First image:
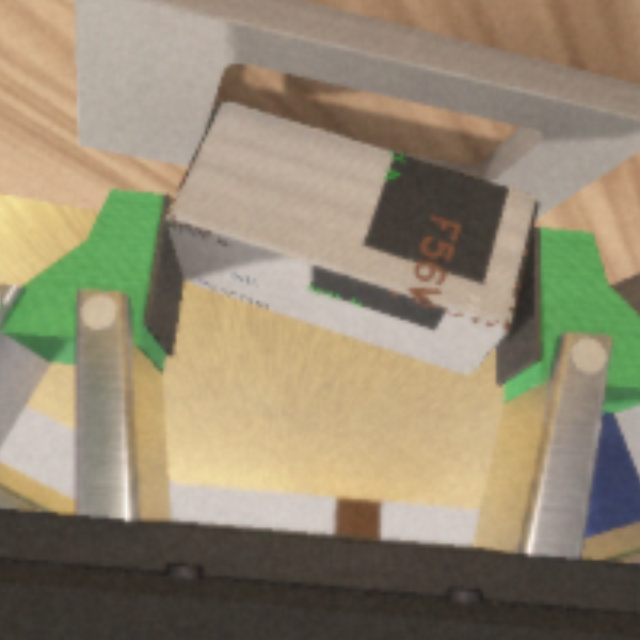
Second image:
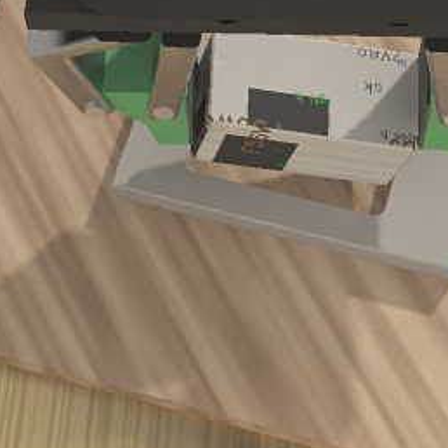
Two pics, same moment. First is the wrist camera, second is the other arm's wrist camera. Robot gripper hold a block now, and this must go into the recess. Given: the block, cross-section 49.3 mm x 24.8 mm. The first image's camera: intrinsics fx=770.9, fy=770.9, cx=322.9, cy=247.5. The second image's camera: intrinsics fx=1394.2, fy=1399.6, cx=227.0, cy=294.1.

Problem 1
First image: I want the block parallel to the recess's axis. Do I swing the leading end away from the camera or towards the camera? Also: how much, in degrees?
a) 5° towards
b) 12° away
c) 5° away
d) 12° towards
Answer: a
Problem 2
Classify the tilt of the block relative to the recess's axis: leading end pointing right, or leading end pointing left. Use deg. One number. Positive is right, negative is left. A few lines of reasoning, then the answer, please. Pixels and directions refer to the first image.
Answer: Leading end at [368, 186]
20 mm back along its center line: [329, 298]
If it were straight, that would be at [361, 308]
The difference has a component of 32.0 px left
At about 6.73 px/mm, that's 32.0 / 6.73 = 4.8 mm
Its rear end leans asin(4.8 / 20) = 14° that way, so its leading end points right
=> 14
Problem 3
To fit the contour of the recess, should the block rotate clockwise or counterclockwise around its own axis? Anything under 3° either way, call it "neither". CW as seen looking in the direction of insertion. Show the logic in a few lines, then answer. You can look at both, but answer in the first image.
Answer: Across its leading end, its midline runs from [225, 141] to [516, 233]
Matched to the recess, that would run from [227, 122] to [502, 247]
So it's rolled about 14° counterclockwise
=> clockwise
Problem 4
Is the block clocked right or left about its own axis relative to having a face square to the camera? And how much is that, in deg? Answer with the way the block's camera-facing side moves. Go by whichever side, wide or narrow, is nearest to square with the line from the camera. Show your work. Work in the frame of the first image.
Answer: Across its leading end, its midline runs from [225, 141] to [516, 233]
Square to the camera, that would run from [225, 136] to [513, 237]
So it's rolled about 4° left
=> left, 4°
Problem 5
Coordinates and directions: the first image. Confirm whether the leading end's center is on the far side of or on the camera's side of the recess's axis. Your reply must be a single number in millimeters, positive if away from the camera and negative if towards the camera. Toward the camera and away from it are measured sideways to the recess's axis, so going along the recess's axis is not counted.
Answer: 1.6
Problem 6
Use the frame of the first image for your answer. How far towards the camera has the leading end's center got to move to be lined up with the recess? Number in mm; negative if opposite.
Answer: 1.6
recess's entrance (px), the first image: [368, 137]
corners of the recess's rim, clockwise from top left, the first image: [226, 59], [551, 133], [474, 196], [201, 141]
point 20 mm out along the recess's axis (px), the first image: [360, 255]
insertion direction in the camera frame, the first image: [0.08, -0.94, 0.35]
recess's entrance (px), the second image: [295, 148]
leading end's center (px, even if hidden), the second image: [293, 126]
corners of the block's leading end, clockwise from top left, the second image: [197, 67], [389, 95], [388, 184], [192, 158]
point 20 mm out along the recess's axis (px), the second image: [297, 105]
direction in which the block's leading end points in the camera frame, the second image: [-0.22, 0.32, 0.92]
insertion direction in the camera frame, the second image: [0.02, 0.41, 0.91]
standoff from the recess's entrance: 7.9 mm
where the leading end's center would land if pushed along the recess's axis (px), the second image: [292, 142]
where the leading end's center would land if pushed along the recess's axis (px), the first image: [371, 142]
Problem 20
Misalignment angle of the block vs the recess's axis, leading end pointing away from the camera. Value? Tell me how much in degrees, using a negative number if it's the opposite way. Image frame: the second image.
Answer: 4
